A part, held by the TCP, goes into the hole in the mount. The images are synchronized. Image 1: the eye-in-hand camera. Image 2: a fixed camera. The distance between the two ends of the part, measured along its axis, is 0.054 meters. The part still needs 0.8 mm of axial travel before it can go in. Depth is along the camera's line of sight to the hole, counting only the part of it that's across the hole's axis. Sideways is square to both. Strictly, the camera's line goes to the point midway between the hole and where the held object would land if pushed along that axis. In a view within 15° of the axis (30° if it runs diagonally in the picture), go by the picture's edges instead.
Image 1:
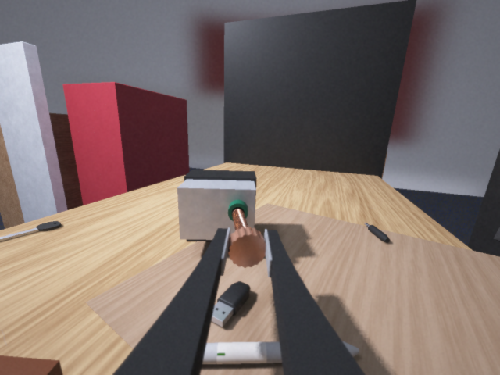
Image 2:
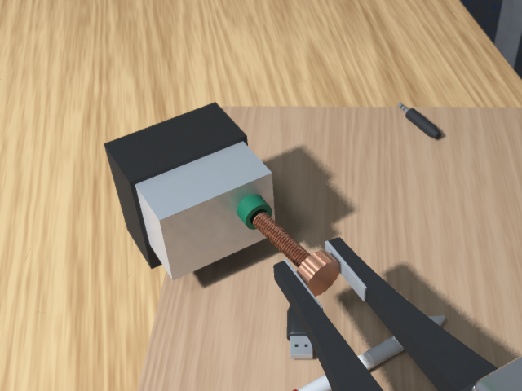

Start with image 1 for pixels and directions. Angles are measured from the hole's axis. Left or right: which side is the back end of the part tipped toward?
Right
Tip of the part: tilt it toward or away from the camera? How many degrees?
Away, 3°
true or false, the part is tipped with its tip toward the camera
true
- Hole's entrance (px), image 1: (238, 213)
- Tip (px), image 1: (237, 214)
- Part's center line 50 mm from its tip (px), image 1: (247, 248)
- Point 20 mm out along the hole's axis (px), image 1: (237, 222)
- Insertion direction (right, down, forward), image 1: [-0.04, -0.26, 0.97]
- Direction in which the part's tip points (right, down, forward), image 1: [-0.17, -0.31, 0.94]
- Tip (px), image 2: (259, 219)
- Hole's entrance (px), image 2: (258, 217)
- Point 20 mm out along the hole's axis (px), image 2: (277, 239)
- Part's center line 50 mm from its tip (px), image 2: (318, 275)
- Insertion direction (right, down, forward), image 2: [-0.49, -0.57, 0.65]
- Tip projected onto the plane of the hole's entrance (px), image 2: (259, 218)
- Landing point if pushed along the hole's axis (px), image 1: (237, 213)
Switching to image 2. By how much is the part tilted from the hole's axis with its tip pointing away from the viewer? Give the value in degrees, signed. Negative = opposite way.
-6
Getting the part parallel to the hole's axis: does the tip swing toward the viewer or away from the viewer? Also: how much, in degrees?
Away, 6°
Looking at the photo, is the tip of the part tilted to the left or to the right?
To the left.
